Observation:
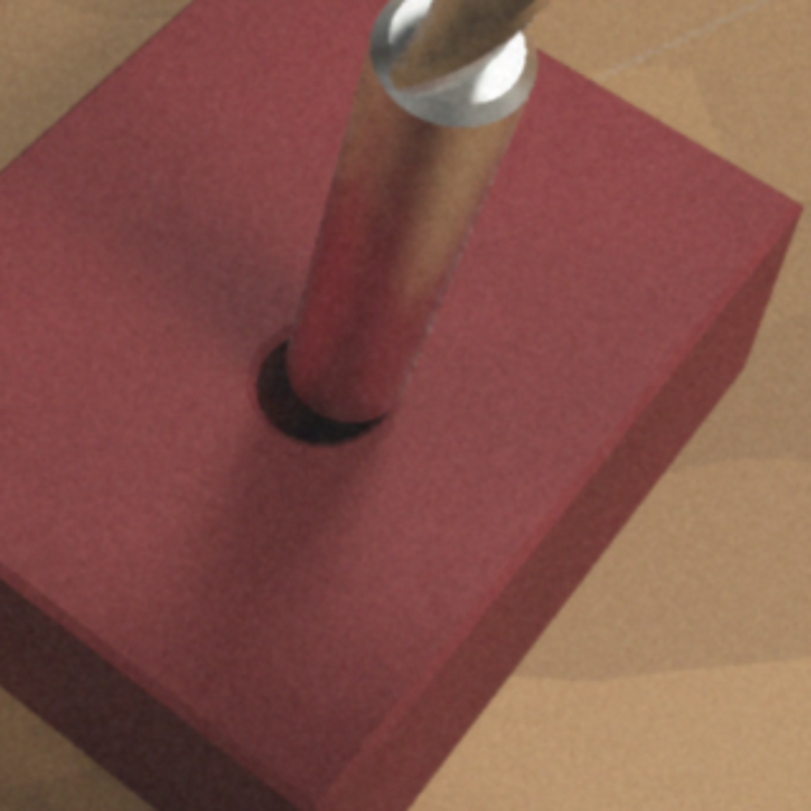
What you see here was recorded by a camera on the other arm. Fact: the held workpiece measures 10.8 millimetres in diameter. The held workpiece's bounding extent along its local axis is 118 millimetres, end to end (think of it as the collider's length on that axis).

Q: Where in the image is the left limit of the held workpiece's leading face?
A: (297, 363)

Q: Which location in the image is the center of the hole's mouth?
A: (321, 381)

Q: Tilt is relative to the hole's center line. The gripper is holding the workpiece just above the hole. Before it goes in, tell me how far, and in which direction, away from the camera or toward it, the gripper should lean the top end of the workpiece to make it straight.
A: 8 degrees, away from the camera

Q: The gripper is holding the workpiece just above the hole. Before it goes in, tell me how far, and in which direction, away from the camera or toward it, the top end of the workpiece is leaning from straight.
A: 8 degrees, toward the camera

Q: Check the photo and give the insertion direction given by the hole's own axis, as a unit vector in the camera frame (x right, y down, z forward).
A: [-0.06, 0.59, 0.81]

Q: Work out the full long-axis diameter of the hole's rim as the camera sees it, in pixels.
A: 130 px

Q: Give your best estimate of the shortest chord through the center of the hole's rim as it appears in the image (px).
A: 112 px

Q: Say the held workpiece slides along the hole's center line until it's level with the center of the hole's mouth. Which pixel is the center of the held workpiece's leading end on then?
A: (346, 378)

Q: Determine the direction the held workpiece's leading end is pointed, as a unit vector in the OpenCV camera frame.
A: [-0.16, 0.46, 0.87]

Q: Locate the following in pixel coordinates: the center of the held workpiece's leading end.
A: (346, 368)

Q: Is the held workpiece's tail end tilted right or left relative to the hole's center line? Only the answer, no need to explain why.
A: right

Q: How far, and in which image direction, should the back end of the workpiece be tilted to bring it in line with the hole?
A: 6° to the left
